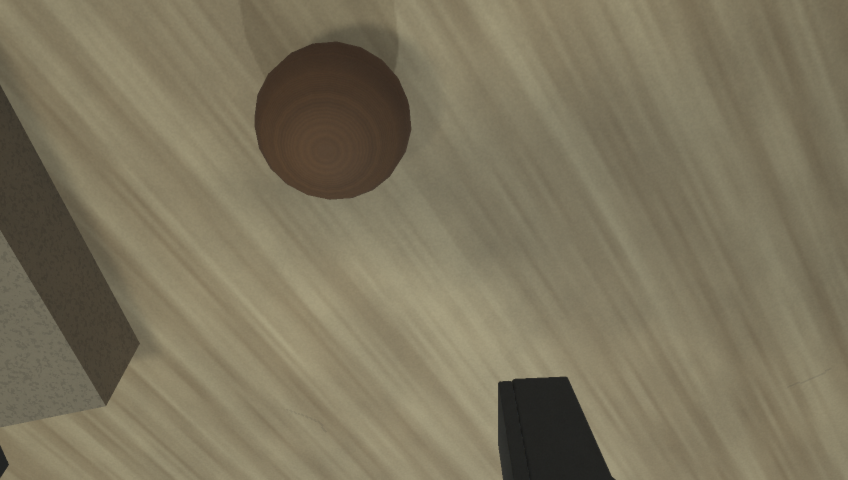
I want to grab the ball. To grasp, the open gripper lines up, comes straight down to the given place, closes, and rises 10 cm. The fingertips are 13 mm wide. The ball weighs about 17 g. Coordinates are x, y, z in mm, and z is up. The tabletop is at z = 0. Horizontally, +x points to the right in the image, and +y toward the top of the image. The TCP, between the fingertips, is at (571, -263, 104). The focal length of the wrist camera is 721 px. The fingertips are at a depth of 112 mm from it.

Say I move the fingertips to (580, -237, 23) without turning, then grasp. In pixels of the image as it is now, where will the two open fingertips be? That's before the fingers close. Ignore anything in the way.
(178, 102) and (508, 86)

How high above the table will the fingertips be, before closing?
23 mm

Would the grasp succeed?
Yes
